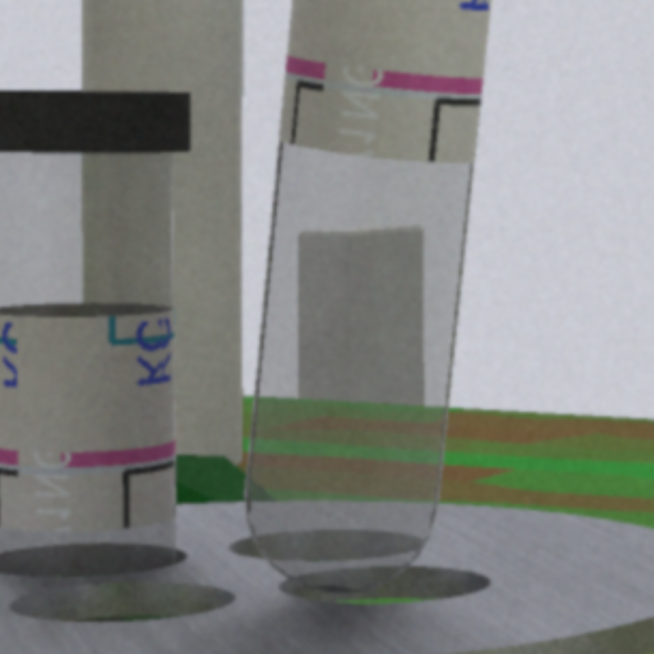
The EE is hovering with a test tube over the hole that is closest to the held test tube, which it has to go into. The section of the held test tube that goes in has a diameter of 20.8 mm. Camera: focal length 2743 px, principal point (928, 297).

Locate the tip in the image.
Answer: (333, 589)
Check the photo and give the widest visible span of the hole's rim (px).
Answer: 212 px
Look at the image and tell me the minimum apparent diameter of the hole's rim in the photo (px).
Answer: 37 px
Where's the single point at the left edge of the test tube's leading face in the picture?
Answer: (314, 588)
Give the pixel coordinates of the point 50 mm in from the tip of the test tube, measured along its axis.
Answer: (378, 137)
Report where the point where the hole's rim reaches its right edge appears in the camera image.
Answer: (491, 581)
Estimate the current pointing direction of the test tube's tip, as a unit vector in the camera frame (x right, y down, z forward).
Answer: [-0.12, 0.99, 0.11]
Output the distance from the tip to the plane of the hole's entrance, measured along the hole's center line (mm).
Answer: 0.4 mm
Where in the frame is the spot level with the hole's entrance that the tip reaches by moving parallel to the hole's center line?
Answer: (333, 593)
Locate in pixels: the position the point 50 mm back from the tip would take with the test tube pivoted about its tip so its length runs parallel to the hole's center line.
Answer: (331, 133)
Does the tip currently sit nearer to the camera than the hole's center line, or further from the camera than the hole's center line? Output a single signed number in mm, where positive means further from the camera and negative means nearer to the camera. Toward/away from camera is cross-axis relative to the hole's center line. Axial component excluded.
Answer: -5.1
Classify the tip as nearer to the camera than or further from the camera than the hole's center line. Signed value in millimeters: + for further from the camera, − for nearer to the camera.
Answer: -5.1
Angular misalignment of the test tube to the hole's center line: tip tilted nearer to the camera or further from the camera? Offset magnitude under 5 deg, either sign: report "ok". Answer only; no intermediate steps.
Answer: ok
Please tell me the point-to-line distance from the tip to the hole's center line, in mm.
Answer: 7.6 mm
